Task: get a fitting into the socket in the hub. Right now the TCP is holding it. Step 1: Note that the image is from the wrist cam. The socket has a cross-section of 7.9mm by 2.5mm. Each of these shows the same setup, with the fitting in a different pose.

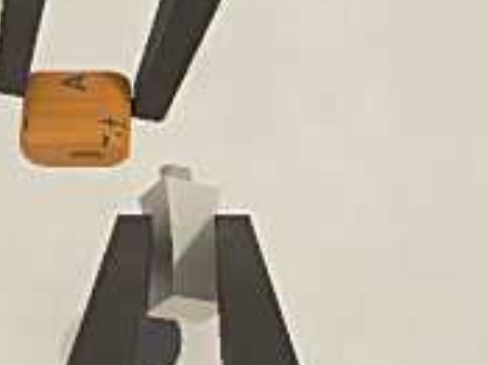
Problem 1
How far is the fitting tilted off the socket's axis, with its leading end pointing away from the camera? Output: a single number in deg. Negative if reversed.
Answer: 1
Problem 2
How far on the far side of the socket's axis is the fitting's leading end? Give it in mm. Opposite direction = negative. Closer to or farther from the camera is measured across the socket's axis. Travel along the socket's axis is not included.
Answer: 1.6
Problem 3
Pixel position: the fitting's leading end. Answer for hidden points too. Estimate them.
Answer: (177, 168)
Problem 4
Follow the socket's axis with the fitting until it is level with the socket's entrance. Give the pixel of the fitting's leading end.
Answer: (177, 160)
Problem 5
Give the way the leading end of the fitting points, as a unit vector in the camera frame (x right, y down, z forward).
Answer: [-0.06, -0.89, 0.45]

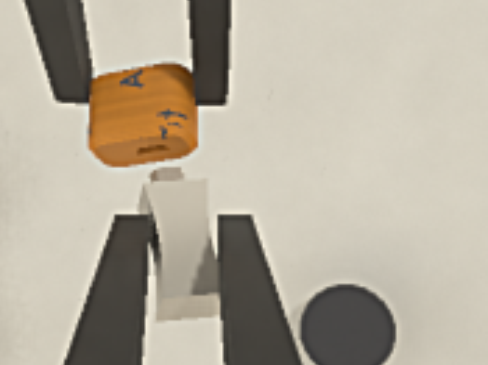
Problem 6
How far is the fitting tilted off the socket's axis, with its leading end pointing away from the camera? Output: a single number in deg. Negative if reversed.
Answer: 4
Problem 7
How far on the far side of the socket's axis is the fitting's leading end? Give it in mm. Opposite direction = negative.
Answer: 3.4
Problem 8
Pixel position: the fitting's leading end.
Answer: (167, 170)
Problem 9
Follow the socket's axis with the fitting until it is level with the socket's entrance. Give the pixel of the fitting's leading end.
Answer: (167, 157)
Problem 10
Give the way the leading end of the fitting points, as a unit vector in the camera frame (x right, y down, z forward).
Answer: [-0.16, -0.86, 0.48]

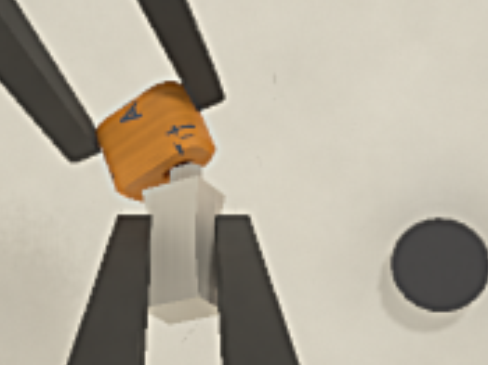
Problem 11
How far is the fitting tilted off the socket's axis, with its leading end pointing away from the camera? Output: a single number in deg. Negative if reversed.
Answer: 0
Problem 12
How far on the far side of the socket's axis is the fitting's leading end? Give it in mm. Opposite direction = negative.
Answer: -1.1
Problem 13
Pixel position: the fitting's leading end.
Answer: (183, 167)
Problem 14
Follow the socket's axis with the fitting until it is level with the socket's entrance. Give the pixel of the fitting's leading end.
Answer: (182, 163)
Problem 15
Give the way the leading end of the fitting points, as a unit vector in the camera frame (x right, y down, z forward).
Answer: [0.00, -0.90, 0.43]

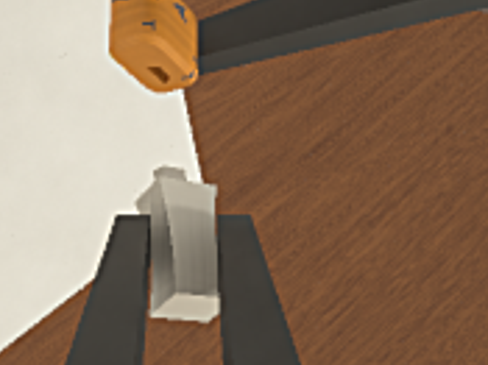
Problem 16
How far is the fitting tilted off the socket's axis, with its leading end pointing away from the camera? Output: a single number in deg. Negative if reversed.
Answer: 4
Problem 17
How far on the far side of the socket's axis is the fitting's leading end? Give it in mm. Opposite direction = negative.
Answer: -1.5
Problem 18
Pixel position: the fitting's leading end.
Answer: (171, 169)
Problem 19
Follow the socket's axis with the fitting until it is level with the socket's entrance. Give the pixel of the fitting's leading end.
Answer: (172, 70)
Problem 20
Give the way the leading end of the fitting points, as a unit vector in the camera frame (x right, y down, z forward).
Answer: [-0.14, -0.87, 0.48]

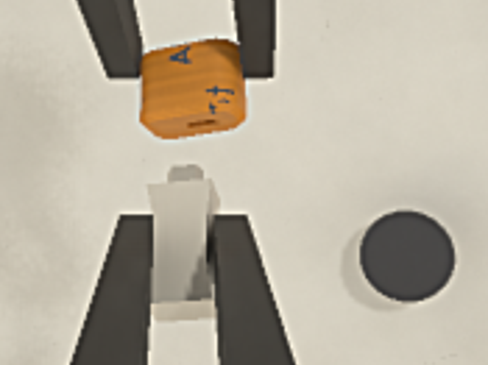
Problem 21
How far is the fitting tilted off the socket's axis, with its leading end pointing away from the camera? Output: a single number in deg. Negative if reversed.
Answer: 6
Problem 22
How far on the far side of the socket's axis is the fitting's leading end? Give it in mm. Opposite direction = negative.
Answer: -2.7
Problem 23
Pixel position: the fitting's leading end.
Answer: (184, 167)
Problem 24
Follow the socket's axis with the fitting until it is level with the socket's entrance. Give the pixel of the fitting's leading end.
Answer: (184, 118)
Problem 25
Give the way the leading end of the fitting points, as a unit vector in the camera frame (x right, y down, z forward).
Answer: [0.00, -0.90, 0.43]

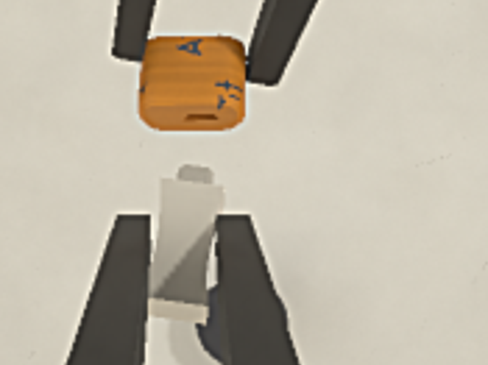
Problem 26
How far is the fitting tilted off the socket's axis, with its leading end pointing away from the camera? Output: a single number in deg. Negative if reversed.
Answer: 0
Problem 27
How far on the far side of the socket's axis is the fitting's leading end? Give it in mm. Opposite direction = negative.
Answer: 1.4
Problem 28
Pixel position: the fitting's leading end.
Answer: (196, 168)
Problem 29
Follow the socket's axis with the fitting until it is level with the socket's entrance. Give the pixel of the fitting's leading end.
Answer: (198, 120)
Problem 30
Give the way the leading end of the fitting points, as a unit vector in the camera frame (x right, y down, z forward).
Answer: [0.15, -0.90, 0.42]

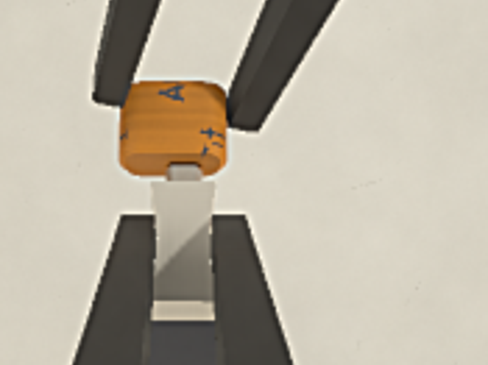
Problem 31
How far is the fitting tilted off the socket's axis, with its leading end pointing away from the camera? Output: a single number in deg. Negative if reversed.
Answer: 0
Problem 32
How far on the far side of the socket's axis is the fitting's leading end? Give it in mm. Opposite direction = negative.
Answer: 0.0
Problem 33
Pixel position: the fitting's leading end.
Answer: (183, 167)
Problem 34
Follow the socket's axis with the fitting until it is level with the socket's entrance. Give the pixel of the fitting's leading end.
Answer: (183, 164)
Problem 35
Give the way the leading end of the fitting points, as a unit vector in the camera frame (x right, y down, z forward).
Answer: [0.00, -0.90, 0.43]

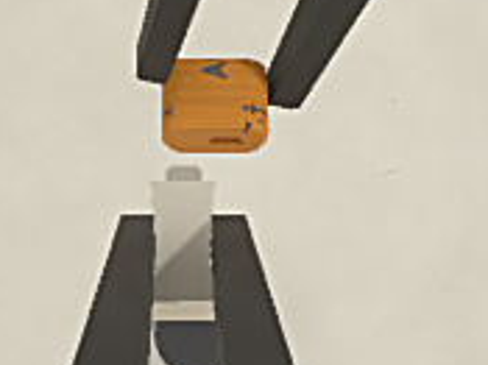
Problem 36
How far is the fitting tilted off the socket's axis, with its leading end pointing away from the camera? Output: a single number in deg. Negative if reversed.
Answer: 0
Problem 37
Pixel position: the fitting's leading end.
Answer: (183, 167)
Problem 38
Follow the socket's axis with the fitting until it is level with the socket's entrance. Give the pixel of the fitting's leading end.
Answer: (183, 140)
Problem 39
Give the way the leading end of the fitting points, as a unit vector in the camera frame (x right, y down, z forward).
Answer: [0.00, -0.90, 0.43]
